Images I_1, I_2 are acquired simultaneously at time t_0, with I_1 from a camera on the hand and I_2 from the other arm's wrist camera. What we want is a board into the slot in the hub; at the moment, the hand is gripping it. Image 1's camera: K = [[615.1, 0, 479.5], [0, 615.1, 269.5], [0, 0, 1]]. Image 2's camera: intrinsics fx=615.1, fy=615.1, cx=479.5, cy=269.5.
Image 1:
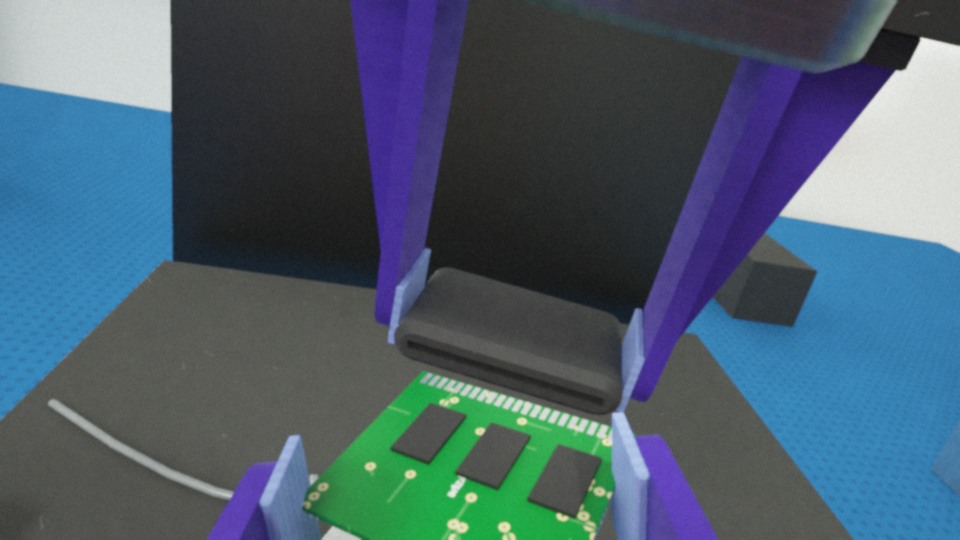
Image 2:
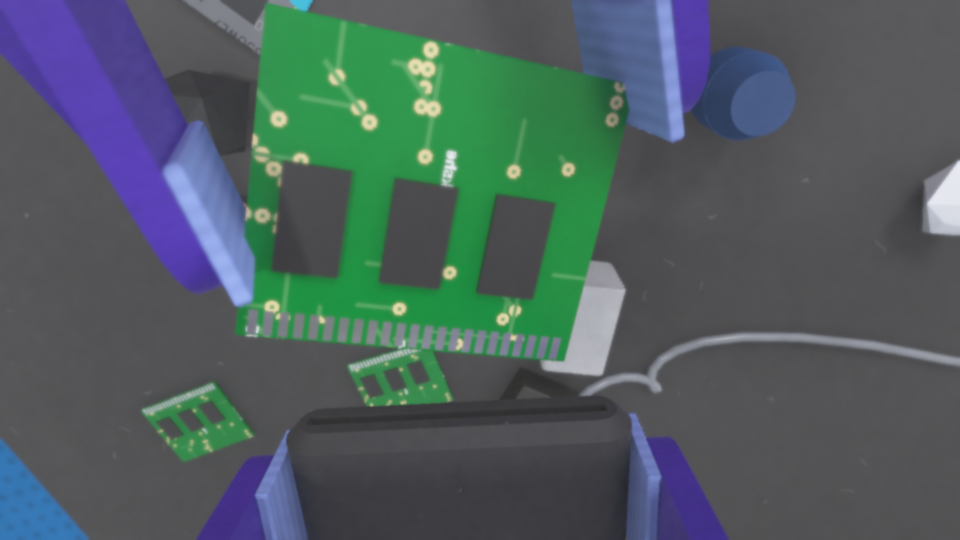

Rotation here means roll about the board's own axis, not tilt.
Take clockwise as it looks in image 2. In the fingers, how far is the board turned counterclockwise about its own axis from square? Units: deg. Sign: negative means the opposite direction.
-3
